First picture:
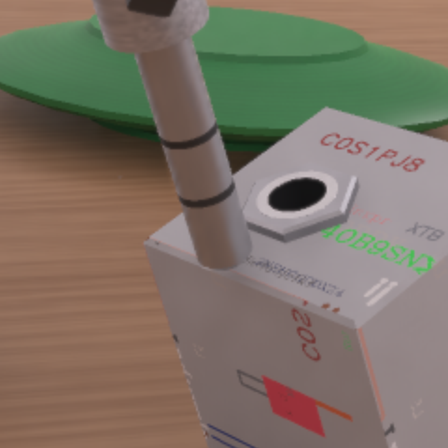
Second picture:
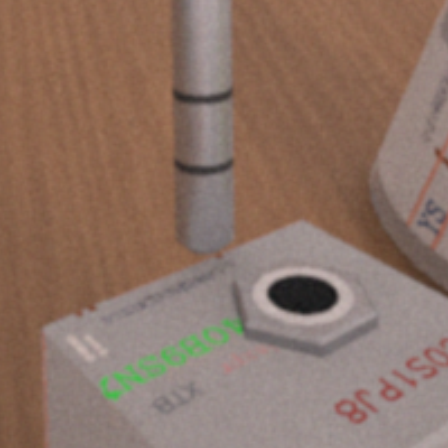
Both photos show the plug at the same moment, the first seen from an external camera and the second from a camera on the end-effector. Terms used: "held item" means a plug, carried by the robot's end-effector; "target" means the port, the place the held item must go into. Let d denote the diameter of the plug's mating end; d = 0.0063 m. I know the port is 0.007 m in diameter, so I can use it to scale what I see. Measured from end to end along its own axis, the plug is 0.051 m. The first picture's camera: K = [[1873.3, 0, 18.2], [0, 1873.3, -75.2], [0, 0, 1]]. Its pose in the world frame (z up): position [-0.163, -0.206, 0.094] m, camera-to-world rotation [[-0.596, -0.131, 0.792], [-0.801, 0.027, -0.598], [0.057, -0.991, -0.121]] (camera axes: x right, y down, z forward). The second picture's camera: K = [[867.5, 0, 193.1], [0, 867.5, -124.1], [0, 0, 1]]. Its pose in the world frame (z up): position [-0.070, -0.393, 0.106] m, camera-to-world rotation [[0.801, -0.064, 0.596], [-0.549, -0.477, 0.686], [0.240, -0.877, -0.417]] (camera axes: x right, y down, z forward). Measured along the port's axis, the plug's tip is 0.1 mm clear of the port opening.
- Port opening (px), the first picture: (297, 194)
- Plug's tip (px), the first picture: (227, 258)
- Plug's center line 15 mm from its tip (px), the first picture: (192, 145)
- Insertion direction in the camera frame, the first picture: [0.29, 0.89, 0.36]
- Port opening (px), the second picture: (302, 294)
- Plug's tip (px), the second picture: (204, 243)
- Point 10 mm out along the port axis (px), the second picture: (302, 194)
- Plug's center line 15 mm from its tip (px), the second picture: (202, 107)
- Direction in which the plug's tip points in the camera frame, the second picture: [0.02, 1.00, 0.09]
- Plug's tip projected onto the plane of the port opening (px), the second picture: (204, 245)
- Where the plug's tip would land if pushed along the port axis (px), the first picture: (227, 259)
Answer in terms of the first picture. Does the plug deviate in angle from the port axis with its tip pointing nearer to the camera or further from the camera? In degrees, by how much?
0°
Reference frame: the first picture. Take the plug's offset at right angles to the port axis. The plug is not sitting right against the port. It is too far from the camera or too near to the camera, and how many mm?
Too near to the camera, by 9.3 mm.
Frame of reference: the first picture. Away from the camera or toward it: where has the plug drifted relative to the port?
Toward it
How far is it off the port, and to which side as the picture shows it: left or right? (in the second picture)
9.9 mm to the left
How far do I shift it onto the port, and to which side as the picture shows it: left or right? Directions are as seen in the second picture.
9.9 mm to the right
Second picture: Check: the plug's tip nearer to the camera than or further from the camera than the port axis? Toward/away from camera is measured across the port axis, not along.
Further
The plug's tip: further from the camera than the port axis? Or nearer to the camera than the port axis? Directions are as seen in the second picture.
Further
